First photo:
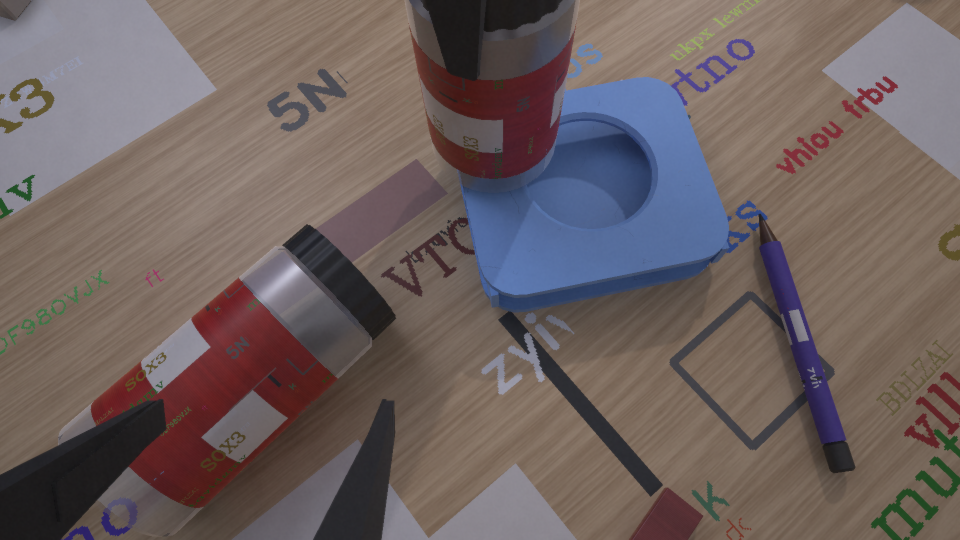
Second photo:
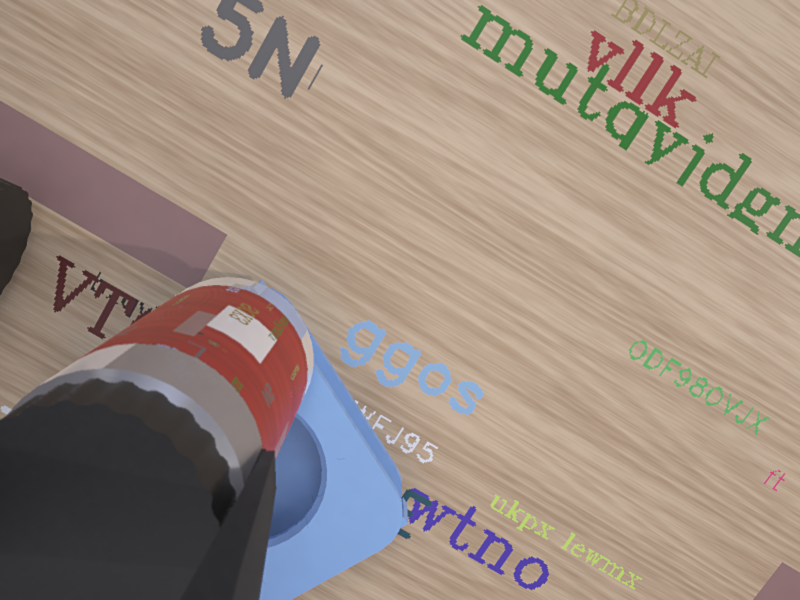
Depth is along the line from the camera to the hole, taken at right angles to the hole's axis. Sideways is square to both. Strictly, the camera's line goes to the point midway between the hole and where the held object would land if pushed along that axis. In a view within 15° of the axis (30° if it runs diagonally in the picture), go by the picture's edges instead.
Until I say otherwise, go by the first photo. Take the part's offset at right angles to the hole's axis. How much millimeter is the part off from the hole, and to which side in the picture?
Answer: 41 mm to the left
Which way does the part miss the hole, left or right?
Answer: left
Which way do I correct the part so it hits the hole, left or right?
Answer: right
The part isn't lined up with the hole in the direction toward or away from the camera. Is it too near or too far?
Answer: Too far
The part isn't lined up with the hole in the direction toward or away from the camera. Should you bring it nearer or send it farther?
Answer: Nearer
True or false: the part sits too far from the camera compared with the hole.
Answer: True
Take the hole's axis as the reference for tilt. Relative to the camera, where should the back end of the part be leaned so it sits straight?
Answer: Away from the camera
